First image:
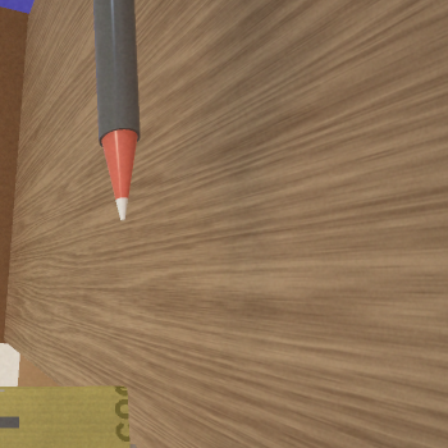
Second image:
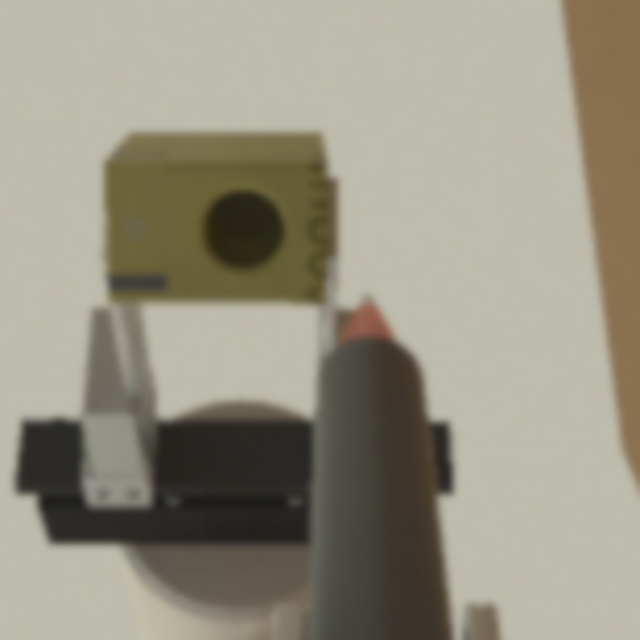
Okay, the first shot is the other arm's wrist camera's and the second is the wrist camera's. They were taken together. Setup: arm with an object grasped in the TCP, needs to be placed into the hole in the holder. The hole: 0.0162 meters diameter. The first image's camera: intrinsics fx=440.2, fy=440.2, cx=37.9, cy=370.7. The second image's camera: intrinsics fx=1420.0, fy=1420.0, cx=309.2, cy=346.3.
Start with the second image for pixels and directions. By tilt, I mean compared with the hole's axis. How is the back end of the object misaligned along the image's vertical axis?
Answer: Tilted down
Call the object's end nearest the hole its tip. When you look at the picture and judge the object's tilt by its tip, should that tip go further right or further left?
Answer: The tip should go further left.
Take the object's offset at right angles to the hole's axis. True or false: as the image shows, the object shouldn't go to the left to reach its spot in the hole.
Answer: False
